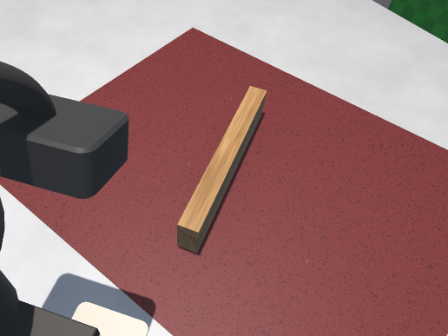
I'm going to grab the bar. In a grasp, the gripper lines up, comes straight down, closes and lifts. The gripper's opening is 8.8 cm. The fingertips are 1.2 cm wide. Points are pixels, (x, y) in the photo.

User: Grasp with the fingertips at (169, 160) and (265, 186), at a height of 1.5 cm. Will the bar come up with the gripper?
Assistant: Yes
